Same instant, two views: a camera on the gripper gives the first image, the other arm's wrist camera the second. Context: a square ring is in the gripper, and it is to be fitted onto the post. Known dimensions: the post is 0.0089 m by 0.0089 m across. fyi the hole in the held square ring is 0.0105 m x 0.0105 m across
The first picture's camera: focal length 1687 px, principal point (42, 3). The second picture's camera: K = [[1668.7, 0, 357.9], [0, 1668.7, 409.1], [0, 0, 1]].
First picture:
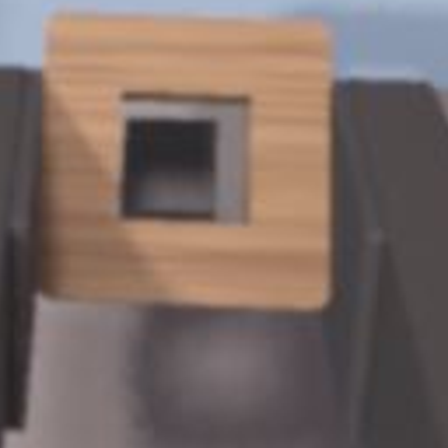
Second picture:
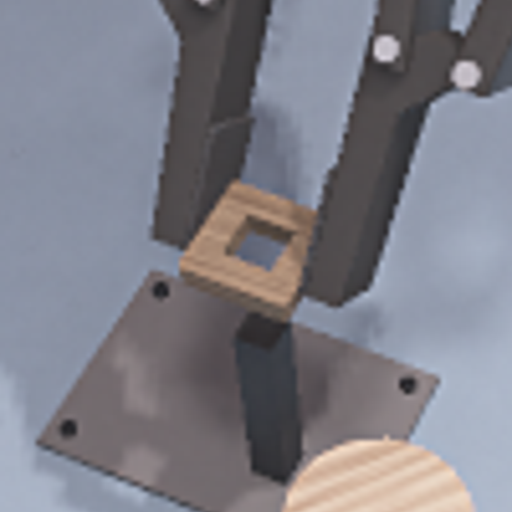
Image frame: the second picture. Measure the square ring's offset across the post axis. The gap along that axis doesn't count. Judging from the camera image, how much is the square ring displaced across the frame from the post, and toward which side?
1 mm toward the right
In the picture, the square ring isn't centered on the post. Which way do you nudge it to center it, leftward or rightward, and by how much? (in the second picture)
Leftward, 1 mm
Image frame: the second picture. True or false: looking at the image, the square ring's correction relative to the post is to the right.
False
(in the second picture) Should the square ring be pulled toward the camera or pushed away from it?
pulled
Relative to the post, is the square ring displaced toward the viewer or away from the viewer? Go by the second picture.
Away from the viewer
